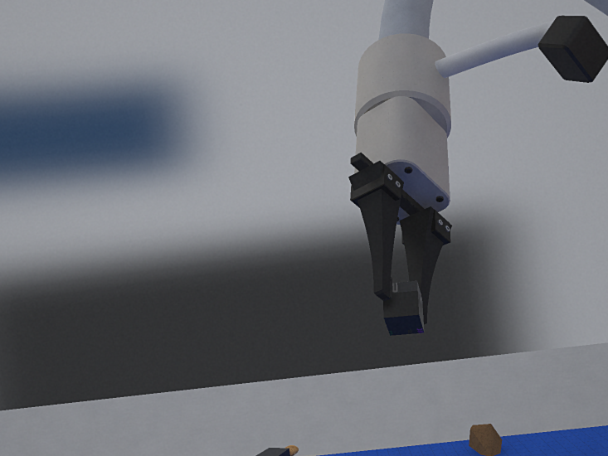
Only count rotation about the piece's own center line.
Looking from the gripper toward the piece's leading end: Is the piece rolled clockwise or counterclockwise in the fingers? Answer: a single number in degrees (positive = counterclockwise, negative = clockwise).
26.7
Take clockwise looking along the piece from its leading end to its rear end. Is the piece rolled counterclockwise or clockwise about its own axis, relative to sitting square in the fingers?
clockwise
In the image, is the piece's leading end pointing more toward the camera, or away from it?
toward
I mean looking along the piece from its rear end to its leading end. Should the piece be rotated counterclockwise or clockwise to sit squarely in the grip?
clockwise
